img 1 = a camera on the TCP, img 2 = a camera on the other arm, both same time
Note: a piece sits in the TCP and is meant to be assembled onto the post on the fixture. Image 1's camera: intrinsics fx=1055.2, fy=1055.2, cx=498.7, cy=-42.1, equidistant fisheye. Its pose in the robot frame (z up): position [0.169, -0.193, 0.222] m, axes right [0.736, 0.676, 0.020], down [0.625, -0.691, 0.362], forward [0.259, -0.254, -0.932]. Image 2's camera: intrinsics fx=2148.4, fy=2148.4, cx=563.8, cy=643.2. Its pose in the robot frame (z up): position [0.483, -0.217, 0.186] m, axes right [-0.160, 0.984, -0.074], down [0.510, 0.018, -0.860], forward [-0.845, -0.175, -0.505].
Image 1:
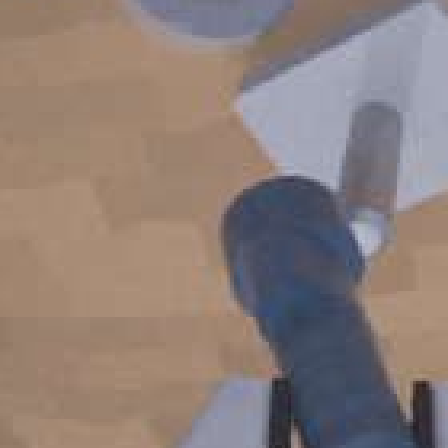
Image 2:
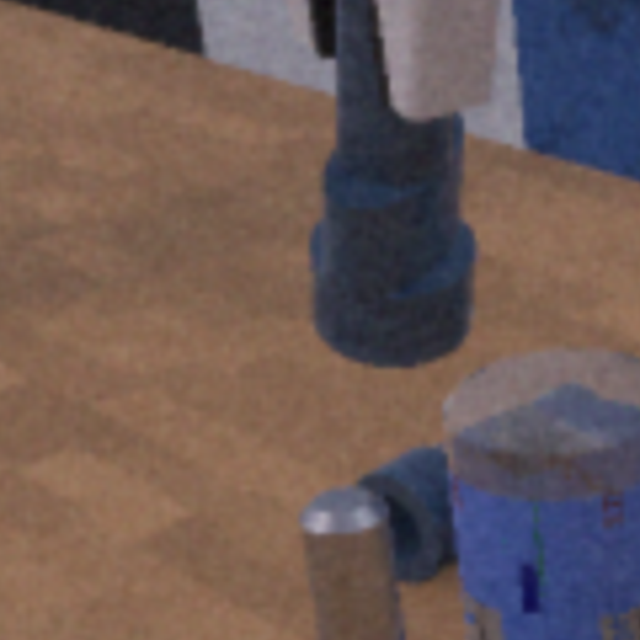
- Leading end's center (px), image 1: (282, 228)
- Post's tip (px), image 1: (359, 239)
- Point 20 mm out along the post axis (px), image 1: (348, 306)
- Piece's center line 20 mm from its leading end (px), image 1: (308, 304)
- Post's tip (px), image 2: (341, 500)
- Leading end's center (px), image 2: (392, 316)
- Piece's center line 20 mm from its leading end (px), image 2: (394, 197)
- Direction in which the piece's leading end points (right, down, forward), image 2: [-0.07, 0.66, 0.75]
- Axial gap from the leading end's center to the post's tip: 1.9 cm
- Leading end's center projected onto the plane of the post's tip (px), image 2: (407, 441)
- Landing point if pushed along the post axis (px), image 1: (298, 168)
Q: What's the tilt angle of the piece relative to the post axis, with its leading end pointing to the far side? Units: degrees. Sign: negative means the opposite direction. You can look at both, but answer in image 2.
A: +19
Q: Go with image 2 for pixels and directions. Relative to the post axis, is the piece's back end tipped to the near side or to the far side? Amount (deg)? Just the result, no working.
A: 19° to the near side
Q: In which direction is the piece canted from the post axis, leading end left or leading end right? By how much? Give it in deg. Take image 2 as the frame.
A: 6° left
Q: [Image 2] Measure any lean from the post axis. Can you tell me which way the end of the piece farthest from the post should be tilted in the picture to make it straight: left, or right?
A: Left
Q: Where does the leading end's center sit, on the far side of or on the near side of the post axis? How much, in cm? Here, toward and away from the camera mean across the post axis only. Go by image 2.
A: 1.6 cm to the far side
